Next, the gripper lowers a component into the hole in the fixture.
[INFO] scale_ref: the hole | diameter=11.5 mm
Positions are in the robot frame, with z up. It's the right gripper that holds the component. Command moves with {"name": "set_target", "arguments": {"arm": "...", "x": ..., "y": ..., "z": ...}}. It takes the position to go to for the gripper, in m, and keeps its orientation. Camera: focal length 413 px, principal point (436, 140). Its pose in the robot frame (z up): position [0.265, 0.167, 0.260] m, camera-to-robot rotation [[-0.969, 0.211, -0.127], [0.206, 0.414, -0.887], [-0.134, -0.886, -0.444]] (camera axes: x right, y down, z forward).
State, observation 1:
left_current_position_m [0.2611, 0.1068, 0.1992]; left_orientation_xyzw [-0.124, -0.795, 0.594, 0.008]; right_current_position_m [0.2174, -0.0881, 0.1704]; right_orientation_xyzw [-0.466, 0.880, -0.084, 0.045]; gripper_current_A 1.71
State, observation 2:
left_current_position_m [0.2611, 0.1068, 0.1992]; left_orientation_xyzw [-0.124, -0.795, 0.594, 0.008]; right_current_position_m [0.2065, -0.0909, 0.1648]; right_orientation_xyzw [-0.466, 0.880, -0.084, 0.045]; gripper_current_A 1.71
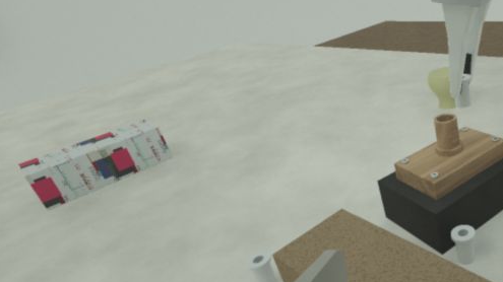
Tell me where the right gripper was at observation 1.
[0.2174, -0.0881, 0.1704]
